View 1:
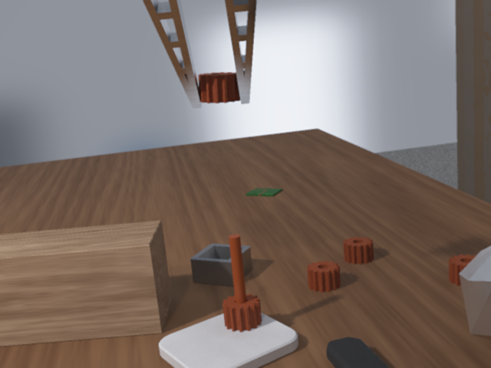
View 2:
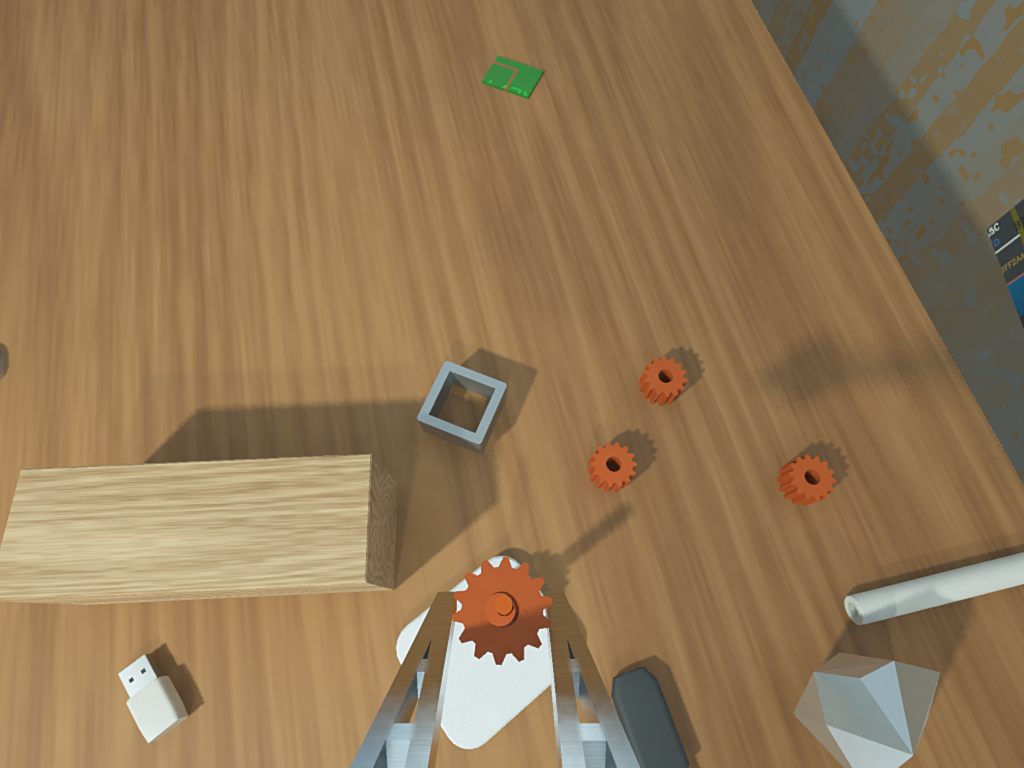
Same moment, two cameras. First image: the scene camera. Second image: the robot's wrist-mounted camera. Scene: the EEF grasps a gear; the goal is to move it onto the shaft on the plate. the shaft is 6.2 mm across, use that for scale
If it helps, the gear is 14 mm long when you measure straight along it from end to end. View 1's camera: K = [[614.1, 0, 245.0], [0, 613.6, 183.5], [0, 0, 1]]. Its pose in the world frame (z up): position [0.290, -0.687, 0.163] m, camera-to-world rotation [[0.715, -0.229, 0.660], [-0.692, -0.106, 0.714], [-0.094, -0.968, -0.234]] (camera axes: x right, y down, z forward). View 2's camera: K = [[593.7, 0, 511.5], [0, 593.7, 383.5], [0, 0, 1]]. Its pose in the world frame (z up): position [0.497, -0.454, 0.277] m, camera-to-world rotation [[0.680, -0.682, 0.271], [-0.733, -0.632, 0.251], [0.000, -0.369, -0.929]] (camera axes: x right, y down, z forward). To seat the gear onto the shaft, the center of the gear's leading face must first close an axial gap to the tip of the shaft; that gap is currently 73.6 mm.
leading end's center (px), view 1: [220, 100]
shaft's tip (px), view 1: [234, 236]
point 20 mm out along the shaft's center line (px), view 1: [230, 200]
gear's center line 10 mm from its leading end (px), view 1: [219, 80]
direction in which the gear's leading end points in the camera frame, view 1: [0.04, 0.97, 0.25]
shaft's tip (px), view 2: [503, 604]
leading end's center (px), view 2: [499, 609]
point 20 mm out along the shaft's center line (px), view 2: [502, 603]
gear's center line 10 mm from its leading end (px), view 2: [501, 609]
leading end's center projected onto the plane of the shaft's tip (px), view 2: [504, 613]
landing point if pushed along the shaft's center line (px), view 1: [234, 237]
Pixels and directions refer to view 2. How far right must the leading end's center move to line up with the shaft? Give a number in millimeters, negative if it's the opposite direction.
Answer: -0.3
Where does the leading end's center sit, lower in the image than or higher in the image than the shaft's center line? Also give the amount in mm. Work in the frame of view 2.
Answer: lower, 2.7 mm
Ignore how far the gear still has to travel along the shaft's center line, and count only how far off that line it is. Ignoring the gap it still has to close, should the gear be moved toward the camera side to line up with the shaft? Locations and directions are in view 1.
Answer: No
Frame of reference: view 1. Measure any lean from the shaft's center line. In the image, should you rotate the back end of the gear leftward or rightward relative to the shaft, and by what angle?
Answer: Leftward, 3°
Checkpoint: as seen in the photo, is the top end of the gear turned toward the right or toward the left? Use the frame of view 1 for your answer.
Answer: right
